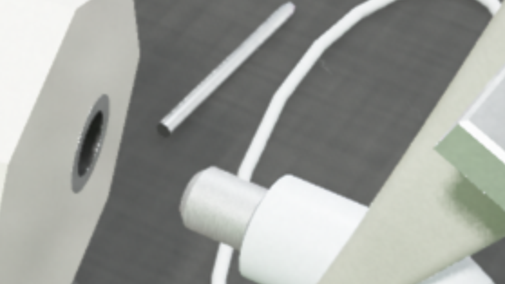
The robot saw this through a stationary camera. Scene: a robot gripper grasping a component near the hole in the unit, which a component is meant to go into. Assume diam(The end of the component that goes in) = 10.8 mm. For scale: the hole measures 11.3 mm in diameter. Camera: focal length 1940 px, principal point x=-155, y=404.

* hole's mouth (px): x=90, y=143
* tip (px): x=192, y=193
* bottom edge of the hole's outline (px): x=80, y=177
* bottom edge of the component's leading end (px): x=183, y=215
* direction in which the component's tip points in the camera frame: [-0.79, -0.42, 0.45]
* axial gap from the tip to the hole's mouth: 17.8 mm
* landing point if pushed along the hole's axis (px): x=90, y=163
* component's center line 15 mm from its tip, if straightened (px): x=281, y=220

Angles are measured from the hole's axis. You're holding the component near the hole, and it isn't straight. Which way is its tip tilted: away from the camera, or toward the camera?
away

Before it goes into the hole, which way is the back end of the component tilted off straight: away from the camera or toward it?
The back end is tilted 10° toward the camera.

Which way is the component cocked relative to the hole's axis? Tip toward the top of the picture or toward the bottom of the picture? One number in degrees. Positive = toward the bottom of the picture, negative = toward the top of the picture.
-6

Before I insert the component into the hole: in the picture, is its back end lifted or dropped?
Dropped

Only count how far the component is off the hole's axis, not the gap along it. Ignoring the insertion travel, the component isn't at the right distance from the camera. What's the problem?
It's too far from the camera.
